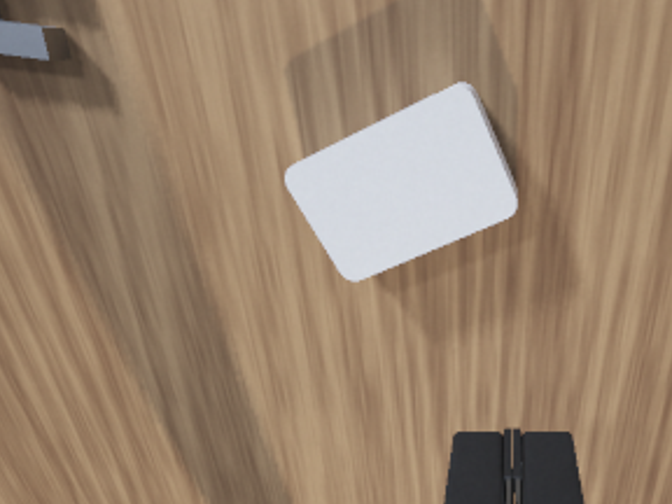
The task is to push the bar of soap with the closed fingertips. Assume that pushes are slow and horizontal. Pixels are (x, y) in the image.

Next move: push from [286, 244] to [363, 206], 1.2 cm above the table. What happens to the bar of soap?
It slides along with almost no turn.

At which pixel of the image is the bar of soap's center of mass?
[406, 185]
